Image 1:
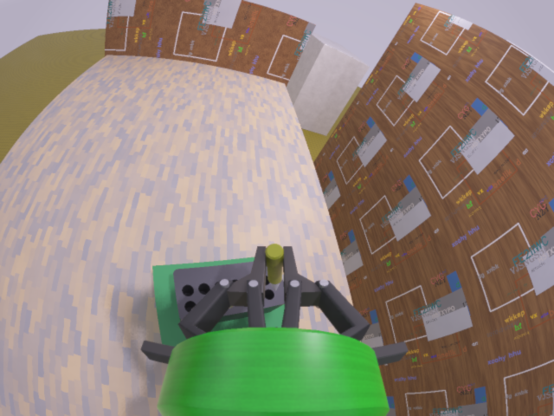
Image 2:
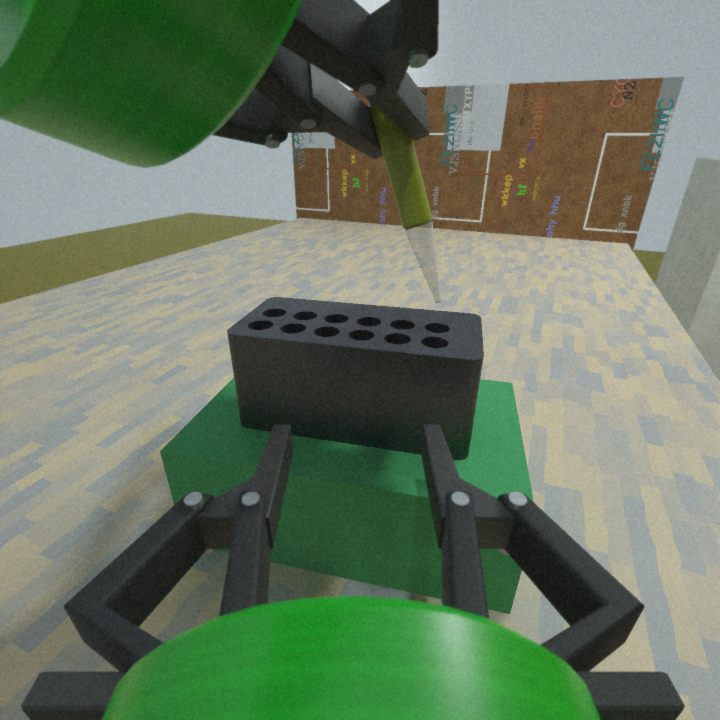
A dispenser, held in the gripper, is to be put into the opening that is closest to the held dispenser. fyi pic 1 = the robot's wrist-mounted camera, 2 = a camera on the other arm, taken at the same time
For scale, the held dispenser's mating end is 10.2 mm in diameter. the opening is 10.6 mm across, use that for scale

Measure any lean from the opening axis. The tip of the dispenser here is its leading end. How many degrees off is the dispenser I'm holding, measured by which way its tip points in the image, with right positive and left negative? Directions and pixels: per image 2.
20°

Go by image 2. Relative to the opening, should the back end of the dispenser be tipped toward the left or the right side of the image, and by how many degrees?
Toward the right side, 20 degrees

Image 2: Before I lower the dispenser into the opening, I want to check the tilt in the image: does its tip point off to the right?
Yes

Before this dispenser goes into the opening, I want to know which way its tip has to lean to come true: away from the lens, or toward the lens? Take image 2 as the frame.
Away from the lens

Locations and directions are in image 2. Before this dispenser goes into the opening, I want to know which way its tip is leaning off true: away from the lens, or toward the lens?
Toward the lens
